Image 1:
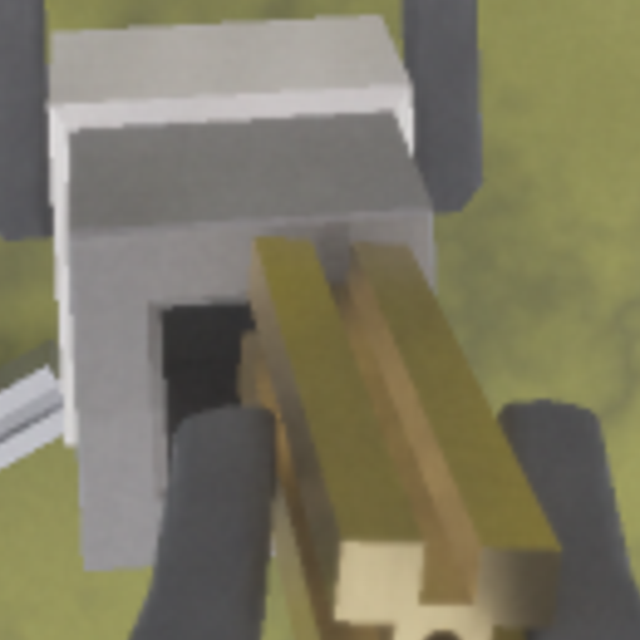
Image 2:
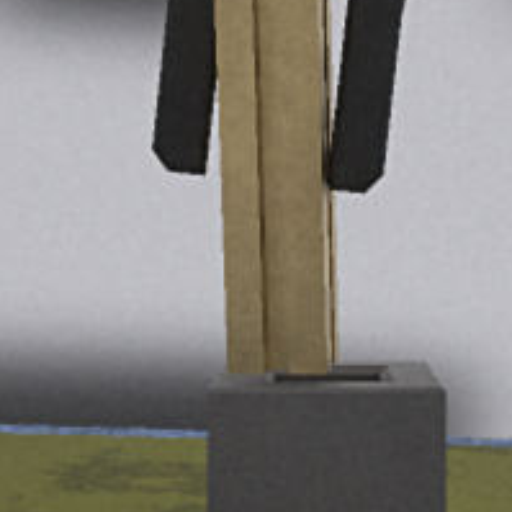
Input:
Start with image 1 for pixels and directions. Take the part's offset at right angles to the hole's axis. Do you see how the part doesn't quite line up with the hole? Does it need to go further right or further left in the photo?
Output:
It needs to go further left.

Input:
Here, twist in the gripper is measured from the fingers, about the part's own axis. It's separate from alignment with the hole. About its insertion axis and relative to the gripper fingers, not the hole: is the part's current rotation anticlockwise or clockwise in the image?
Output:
clockwise

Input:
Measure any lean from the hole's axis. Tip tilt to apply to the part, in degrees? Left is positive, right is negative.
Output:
-2°

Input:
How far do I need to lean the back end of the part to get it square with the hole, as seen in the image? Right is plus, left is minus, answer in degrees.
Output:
-2°

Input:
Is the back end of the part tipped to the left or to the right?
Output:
right

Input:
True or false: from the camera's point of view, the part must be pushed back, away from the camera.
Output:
True

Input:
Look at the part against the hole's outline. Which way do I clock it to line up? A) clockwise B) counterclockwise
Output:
B

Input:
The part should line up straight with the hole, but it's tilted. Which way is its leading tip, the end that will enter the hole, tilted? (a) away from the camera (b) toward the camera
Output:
a

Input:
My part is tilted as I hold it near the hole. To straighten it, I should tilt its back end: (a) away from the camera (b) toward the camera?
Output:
a
